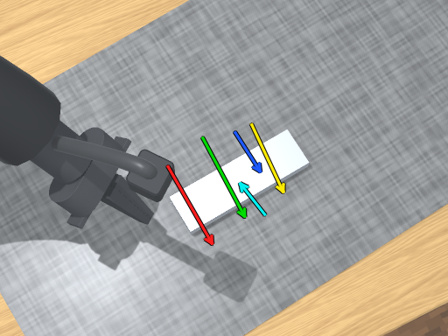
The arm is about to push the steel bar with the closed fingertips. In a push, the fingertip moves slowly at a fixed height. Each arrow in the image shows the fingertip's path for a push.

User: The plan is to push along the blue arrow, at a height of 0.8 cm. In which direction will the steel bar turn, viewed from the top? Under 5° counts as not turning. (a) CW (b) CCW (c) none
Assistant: a
